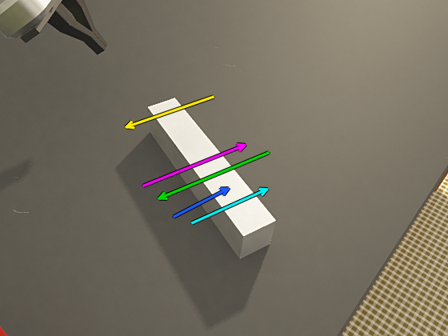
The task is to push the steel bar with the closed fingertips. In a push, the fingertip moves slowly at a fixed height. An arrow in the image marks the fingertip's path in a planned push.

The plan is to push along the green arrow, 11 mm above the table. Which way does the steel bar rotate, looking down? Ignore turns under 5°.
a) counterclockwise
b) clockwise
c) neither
b
